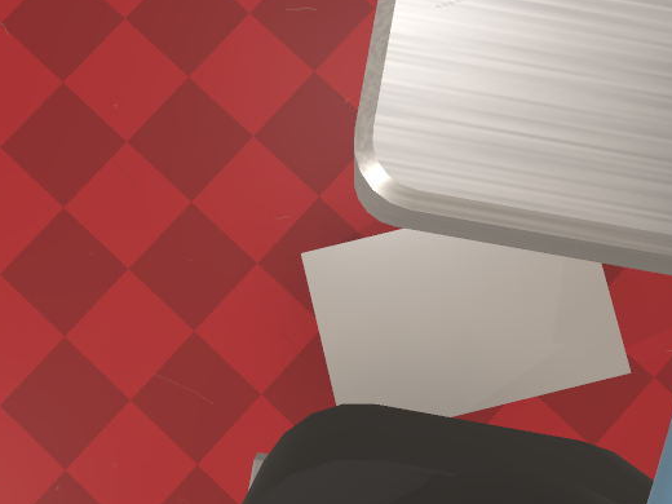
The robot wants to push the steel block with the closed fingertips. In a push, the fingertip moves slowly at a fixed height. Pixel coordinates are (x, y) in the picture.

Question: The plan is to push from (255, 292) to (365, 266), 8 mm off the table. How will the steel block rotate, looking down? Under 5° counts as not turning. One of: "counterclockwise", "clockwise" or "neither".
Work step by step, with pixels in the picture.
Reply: In the picture, it goes mostly right.
The center of mass is at (448, 305). Projected to the push's height, it's at (438, 301).
The push's line passes above the center of mass.
Pushing right, above the center of mass, turns it clockwise.
Answer: clockwise
